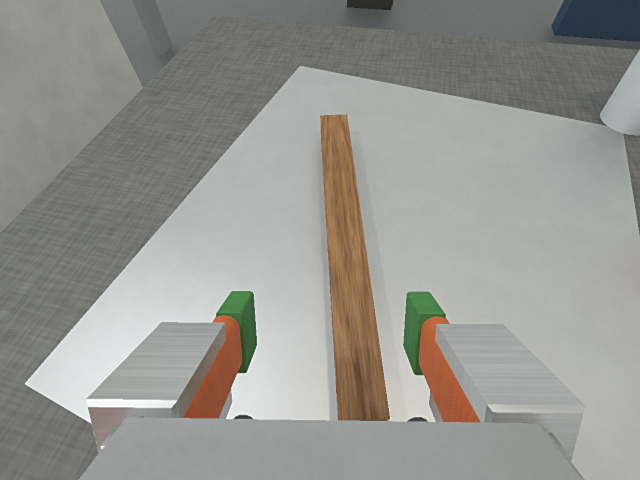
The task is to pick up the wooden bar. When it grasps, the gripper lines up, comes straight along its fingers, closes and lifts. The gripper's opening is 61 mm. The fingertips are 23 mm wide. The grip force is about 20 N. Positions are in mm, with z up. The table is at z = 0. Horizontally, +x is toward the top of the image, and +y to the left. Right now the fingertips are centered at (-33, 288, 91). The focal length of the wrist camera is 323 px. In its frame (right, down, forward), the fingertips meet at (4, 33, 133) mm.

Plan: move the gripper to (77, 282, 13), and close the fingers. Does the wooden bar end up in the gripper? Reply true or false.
true

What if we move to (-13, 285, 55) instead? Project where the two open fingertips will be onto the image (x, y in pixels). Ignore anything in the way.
(277, 308) and (391, 309)
